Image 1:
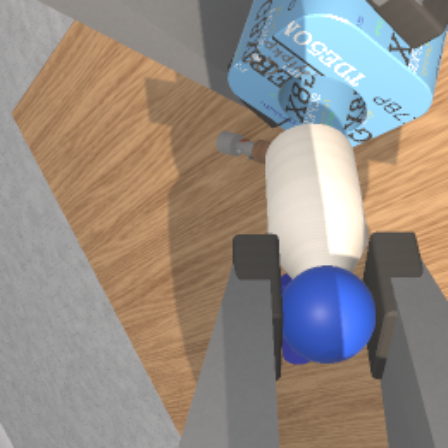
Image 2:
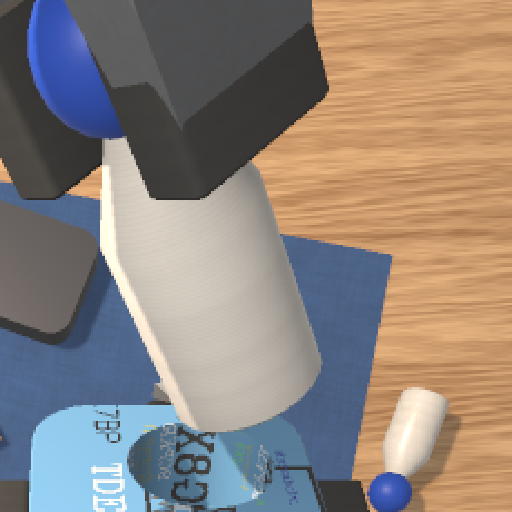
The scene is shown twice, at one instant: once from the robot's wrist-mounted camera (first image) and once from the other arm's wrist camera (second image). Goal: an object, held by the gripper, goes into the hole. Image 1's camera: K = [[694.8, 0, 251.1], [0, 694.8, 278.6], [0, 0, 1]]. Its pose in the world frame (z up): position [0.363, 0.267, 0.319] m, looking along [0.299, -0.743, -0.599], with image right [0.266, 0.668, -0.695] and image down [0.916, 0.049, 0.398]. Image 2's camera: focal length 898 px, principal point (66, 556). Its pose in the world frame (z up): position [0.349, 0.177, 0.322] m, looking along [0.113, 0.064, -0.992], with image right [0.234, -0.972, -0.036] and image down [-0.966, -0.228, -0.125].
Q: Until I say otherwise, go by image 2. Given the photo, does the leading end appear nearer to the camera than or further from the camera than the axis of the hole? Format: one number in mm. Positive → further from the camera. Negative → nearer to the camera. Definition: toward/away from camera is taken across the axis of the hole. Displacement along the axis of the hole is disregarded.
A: 4.8
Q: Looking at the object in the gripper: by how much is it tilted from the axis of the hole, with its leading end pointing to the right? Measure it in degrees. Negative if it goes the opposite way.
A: 25
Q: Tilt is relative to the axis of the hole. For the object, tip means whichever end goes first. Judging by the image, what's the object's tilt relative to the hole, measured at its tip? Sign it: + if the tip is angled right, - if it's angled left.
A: 25°
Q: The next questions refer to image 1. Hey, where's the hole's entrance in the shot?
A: (322, 105)
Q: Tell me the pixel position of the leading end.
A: (309, 158)
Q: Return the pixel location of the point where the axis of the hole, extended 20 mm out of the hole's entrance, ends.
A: (298, 189)
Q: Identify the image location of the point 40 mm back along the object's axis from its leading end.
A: (326, 308)
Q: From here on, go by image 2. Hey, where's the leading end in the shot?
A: (247, 386)
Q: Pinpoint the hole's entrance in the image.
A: (200, 462)
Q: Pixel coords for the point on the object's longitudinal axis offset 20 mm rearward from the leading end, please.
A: (190, 241)
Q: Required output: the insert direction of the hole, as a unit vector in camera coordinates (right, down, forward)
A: [0.00, 0.75, 0.66]
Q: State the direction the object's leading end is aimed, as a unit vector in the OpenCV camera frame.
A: [0.43, 0.68, 0.59]
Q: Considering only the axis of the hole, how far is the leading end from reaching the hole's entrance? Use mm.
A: 8.8 mm
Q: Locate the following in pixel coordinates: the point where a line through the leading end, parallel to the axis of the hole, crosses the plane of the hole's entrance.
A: (238, 445)
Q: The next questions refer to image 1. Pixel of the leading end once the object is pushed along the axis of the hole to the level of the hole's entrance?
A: (318, 124)
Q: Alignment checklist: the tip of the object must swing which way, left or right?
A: right
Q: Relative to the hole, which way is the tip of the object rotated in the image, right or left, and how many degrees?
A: Left, 14 degrees
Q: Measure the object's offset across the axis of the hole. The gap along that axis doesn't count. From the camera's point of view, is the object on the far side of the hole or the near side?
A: The far side
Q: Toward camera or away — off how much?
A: 6.5 mm away from the camera.
